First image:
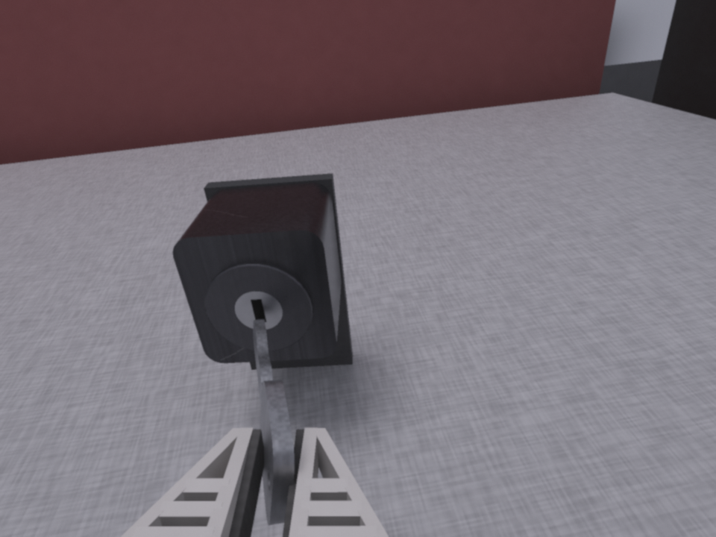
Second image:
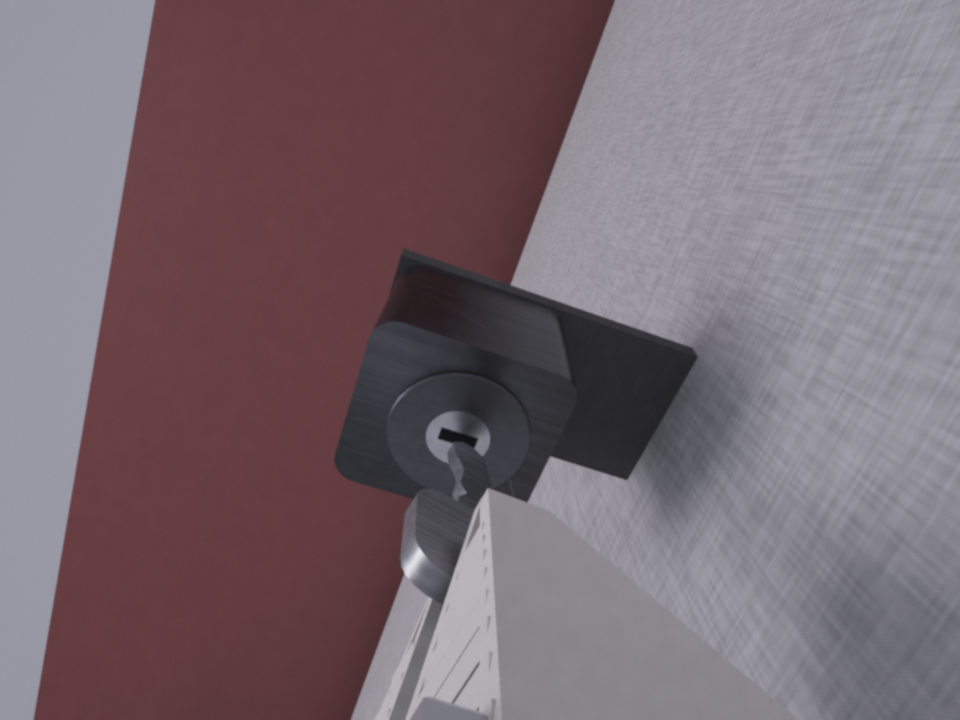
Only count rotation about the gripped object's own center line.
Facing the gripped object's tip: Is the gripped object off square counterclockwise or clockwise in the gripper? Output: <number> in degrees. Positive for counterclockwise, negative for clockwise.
+8
